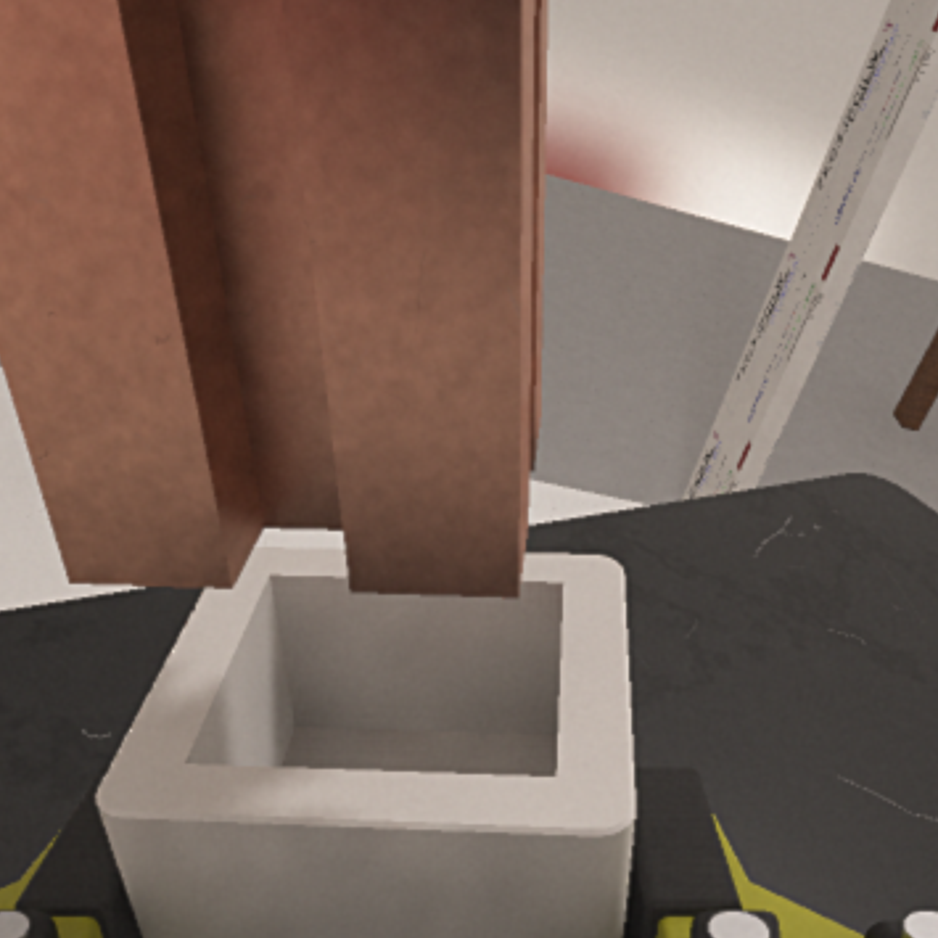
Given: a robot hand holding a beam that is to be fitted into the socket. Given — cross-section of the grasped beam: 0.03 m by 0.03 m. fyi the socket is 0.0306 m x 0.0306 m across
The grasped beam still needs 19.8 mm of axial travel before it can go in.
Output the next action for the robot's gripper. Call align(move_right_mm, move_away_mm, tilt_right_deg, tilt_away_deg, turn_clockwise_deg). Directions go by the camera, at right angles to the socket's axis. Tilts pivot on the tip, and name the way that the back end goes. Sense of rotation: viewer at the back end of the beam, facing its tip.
align(3.4, 5.0, 0, 0, -1)
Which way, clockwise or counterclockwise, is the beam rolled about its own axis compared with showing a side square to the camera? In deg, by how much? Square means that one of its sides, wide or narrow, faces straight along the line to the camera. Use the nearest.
clockwise, 14 deg
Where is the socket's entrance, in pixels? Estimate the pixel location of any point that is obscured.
(394, 663)
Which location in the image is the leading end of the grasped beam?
(335, 489)
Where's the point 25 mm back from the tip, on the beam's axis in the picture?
(290, 106)
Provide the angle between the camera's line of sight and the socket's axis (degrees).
56 deg
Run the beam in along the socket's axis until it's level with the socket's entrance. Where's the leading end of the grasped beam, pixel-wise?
(359, 698)
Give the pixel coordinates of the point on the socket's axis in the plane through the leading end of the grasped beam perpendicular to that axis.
(376, 458)
